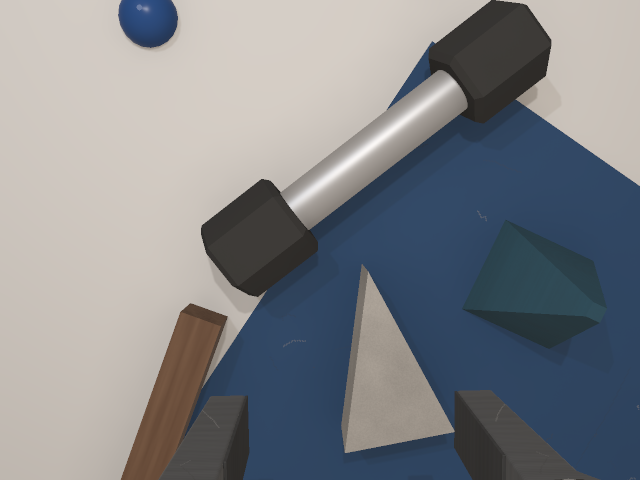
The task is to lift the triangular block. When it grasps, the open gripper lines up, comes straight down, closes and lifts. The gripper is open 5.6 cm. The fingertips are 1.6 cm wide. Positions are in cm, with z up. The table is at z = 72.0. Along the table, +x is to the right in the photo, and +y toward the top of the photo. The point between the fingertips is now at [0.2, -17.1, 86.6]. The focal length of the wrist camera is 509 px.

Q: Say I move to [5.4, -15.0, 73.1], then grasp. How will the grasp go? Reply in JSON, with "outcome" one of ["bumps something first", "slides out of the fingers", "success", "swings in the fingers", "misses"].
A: {"outcome": "bumps something first"}

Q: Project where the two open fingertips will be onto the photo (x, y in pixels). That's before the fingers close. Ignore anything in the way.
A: [377, 274] and [481, 273]

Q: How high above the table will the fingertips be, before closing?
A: 1.1 cm
